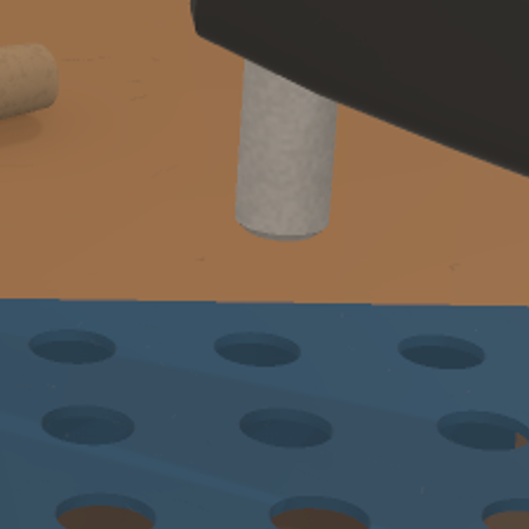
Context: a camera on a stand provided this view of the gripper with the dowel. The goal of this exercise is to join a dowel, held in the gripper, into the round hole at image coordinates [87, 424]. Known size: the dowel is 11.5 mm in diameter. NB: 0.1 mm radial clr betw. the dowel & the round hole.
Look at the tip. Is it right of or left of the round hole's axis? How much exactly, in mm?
right, 22.4 mm

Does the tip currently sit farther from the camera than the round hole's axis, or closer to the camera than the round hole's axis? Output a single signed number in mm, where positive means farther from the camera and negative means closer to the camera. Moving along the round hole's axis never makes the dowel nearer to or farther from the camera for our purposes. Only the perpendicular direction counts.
5.7

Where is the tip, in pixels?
(281, 228)

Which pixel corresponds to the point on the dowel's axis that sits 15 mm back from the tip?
(289, 112)

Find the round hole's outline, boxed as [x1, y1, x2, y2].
[41, 405, 135, 444]

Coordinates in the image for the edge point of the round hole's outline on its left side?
(41, 421)

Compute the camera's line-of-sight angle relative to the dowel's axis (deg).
70°

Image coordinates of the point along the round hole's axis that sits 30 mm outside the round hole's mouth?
(98, 199)

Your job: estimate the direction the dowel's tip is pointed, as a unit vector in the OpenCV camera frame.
[-0.02, 0.96, 0.29]

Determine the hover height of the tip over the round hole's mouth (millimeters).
25.7 mm

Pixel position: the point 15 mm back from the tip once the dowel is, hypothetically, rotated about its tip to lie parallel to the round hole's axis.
(289, 112)

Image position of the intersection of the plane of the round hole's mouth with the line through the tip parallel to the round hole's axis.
(268, 418)

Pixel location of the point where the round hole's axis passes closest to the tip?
(96, 232)
